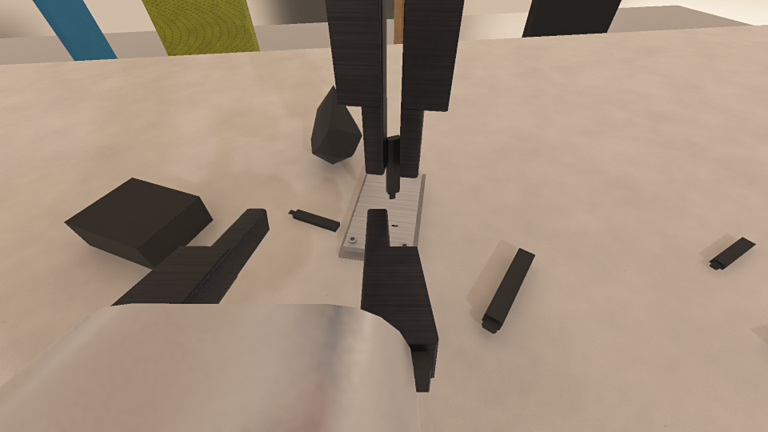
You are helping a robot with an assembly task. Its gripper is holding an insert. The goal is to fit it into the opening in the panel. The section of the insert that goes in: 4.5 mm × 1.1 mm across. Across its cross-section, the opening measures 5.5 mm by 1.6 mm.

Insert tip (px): (392, 198)
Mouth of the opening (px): (394, 225)
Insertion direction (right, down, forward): [0.03, 0.70, 0.71]
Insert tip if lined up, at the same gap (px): (395, 195)
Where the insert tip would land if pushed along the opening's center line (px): (392, 228)
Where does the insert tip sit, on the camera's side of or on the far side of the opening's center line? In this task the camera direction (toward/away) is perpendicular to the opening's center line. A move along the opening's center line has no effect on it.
Camera's side
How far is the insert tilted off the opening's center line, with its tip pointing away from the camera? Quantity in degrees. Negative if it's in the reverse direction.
0
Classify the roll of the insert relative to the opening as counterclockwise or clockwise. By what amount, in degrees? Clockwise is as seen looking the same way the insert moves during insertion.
Hard to tell from this view: probably between 20 degrees counterclockwise and 71 degrees counterclockwise. I'd look again from closer, or from another side.
